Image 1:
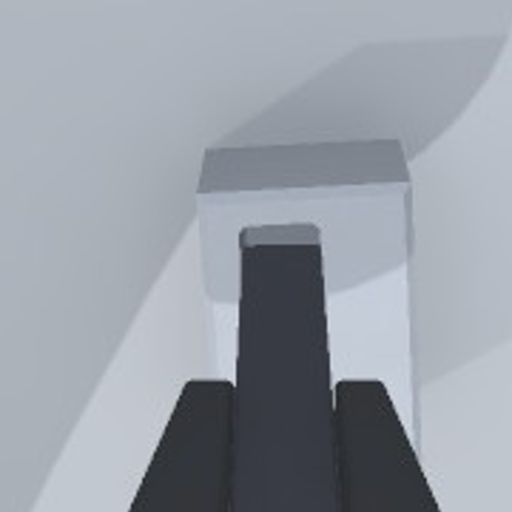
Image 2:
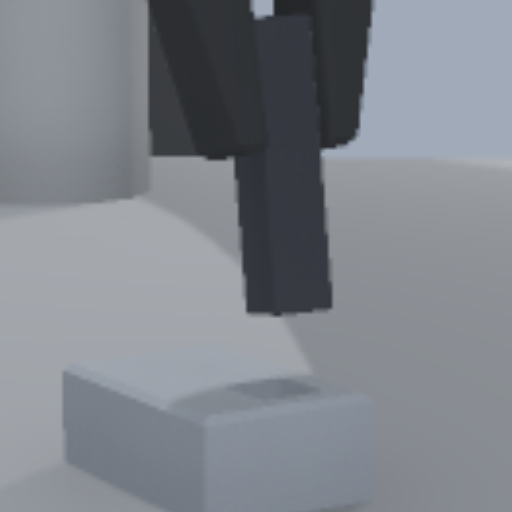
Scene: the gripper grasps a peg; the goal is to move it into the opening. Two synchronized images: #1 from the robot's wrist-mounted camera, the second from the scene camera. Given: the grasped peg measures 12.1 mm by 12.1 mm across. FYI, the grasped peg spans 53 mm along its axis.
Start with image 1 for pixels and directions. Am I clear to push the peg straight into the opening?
No. Swing the peg's tail end 8° nearer to the camera, pivoting on its leading end. Twist it 3° anticlockwise, as seen from its tail end. Shift the peg 6.1 mm further from the camera. Then guide it straight in.
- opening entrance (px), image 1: [281, 262]
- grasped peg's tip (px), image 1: [281, 277]
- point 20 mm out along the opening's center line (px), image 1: [280, 329]
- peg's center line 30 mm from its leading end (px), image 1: [283, 432]
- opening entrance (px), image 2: [273, 388]
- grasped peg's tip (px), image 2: [289, 311]
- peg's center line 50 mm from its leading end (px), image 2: [267, 36]
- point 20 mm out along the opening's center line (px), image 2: [273, 283]
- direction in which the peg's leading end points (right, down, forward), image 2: [0.09, 0.99, 0.07]
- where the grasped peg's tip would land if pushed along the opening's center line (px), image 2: [289, 395]
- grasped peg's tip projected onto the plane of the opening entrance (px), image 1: [281, 228]
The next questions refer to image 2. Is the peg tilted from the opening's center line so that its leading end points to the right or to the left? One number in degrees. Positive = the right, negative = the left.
5
